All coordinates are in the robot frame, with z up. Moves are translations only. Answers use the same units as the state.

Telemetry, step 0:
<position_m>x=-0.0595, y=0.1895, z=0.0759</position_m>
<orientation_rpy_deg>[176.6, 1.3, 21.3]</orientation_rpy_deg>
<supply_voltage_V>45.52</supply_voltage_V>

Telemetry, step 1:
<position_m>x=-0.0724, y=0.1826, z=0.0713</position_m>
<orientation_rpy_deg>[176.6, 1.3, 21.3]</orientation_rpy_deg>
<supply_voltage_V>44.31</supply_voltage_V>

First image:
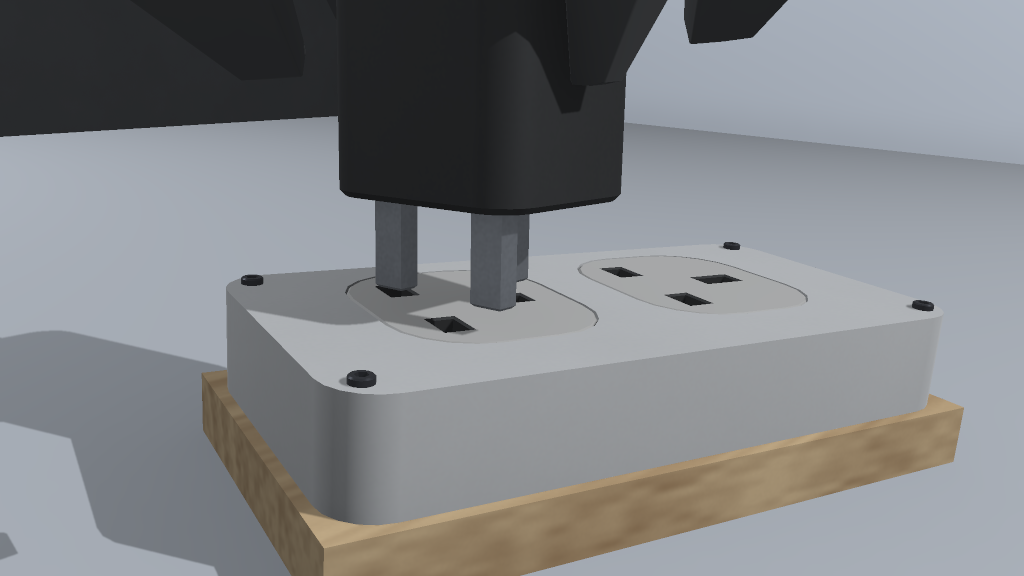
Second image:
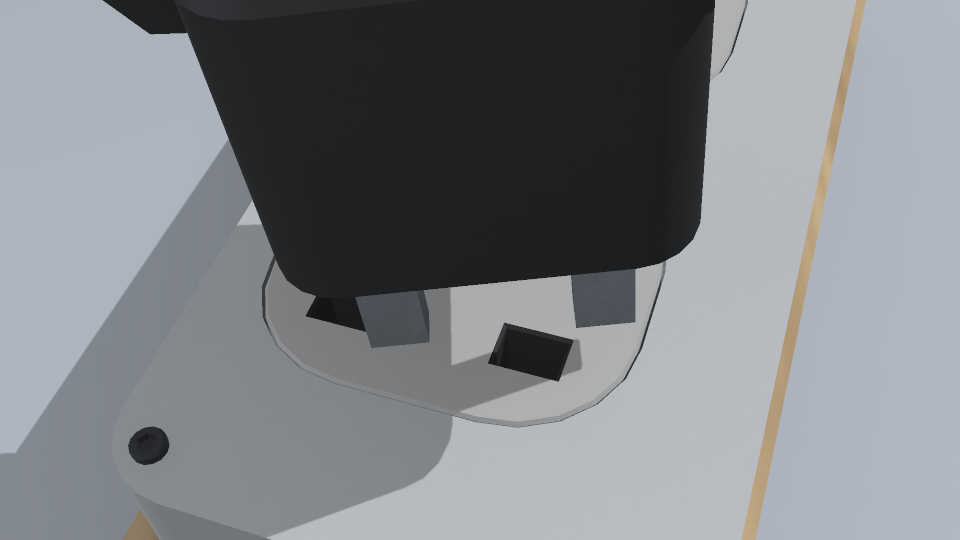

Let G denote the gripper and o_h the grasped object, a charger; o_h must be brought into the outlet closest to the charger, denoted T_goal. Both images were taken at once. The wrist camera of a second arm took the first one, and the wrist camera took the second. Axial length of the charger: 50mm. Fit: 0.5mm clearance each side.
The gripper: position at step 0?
x=-0.0595, y=0.1895, z=0.0759

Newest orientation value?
[176.6, 1.3, 21.3]
